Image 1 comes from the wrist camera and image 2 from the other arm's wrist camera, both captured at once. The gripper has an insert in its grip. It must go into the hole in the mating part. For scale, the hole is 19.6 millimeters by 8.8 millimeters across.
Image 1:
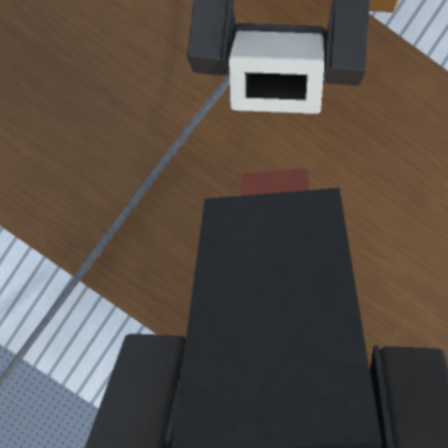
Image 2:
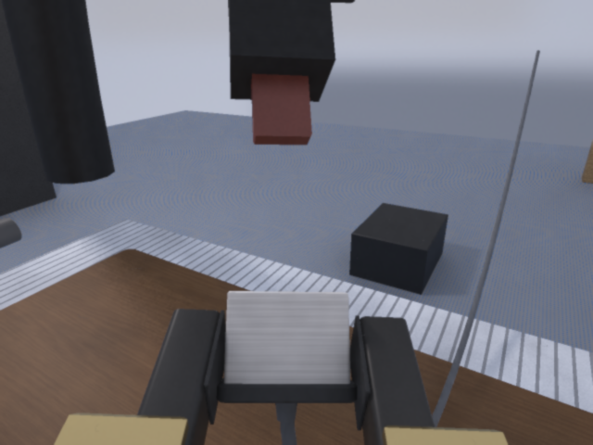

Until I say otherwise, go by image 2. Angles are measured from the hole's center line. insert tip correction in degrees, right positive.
-3.4
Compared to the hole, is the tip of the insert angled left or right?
Right.
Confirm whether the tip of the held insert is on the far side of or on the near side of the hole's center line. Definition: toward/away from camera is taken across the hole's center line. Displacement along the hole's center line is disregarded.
Far side
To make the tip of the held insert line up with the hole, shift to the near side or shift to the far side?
Near side
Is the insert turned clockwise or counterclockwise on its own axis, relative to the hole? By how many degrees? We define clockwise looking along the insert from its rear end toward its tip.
6.4° counterclockwise
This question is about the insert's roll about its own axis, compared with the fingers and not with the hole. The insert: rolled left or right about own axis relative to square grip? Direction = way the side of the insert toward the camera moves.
Right
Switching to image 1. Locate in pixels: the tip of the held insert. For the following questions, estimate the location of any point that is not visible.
[275, 179]
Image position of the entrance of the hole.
[276, 86]
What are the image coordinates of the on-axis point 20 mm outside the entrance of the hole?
[272, 117]
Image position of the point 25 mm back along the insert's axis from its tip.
[276, 245]
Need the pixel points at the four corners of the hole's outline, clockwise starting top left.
[245, 72], [307, 75], [305, 99], [246, 97]
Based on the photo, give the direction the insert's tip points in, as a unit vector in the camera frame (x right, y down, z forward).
[-0.01, -0.64, 0.77]
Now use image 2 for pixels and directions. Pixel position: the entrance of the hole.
[287, 293]
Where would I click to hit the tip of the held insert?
[282, 140]
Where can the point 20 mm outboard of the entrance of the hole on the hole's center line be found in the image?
[288, 220]
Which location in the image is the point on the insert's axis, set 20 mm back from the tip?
[279, 81]
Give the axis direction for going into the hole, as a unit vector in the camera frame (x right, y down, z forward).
[-0.01, 0.98, -0.22]
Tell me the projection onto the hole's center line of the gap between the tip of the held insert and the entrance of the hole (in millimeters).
45.6
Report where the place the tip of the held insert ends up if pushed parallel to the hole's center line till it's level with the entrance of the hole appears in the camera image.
[280, 294]
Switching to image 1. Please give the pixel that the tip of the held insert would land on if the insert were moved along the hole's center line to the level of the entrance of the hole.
[281, 97]
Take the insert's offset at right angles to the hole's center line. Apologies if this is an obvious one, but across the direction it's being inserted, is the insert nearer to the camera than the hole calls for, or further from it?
further
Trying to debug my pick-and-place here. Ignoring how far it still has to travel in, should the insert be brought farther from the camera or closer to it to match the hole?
Closer
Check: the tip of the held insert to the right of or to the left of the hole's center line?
Right
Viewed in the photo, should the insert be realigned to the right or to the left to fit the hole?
Left
